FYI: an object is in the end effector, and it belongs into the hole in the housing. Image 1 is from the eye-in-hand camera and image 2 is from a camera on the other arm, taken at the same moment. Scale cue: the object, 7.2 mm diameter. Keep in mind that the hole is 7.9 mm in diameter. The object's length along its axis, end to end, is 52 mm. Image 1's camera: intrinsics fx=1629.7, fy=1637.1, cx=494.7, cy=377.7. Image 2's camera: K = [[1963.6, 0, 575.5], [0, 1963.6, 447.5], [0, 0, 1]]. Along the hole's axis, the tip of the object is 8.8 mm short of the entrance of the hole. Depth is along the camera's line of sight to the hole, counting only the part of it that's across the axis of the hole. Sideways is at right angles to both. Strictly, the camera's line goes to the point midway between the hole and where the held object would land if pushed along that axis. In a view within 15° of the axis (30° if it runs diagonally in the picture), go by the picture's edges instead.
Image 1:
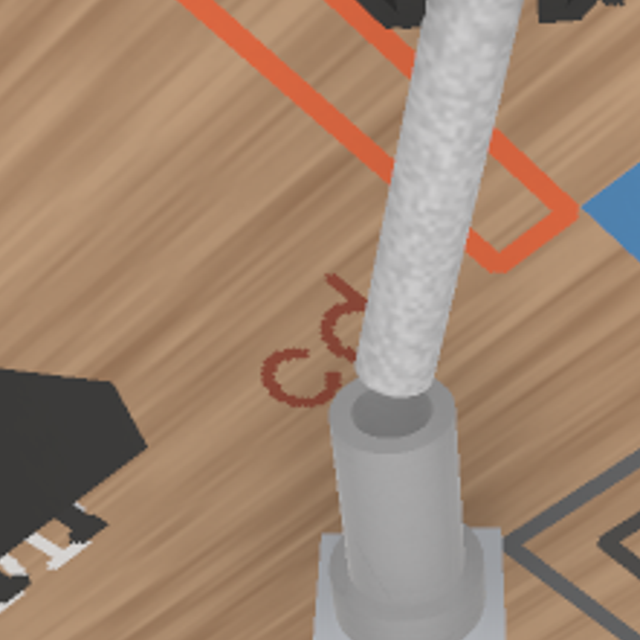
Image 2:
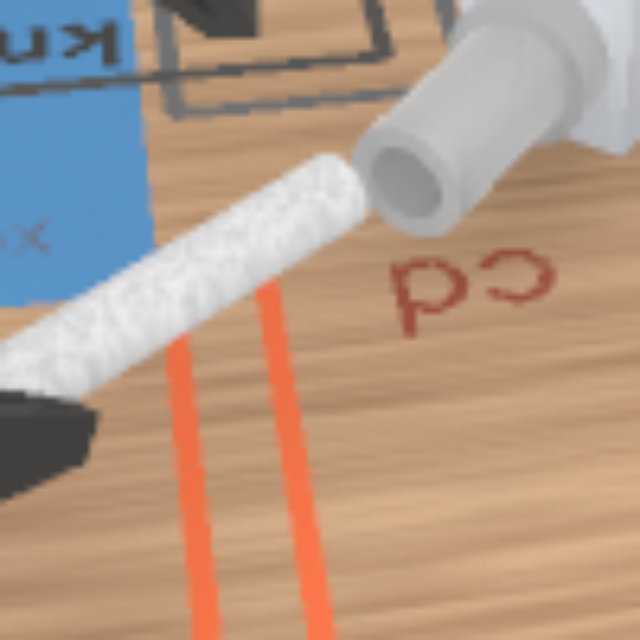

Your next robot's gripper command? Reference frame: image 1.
Swing the object's back end 14 degrees left, pivoting on its leading end. Shift the object 5 mm farther from the camera. Then guide it straight in.
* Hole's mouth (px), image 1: (392, 410)
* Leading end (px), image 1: (393, 373)
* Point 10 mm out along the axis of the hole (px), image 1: (384, 328)
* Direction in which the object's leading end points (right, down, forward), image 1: [-0.20, 0.76, 0.62]
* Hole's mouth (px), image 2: (406, 183)
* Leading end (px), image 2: (343, 186)
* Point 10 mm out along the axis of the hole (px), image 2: (348, 240)
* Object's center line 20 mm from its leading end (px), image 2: (172, 291)
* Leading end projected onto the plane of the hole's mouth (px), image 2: (396, 136)
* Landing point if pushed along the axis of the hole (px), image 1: (400, 446)
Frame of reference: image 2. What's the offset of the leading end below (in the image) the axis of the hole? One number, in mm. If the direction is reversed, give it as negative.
-4
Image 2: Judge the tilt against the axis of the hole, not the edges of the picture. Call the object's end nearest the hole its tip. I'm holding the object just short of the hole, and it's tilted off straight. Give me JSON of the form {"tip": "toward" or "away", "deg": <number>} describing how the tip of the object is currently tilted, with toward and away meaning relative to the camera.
{"tip": "toward", "deg": 9}
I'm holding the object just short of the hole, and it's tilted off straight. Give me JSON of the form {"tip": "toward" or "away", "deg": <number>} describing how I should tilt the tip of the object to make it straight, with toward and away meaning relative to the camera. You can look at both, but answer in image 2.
{"tip": "away", "deg": 9}
